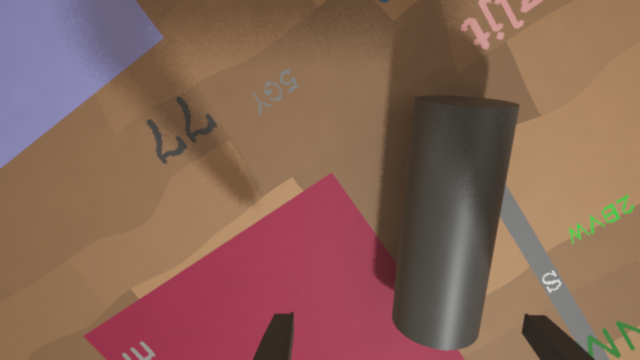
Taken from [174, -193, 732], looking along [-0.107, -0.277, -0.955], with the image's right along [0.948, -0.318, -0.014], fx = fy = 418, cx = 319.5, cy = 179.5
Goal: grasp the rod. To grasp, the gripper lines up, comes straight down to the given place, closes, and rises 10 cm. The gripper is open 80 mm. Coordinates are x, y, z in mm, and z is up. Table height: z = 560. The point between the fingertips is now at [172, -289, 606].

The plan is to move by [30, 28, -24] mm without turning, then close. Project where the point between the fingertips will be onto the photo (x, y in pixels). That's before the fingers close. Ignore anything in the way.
[452, 202]

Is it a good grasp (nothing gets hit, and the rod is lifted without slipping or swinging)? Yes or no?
Yes

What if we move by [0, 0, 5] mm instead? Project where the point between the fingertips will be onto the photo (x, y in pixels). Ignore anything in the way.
[410, 331]

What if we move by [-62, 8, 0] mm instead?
[236, 349]

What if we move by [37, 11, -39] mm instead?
[469, 219]
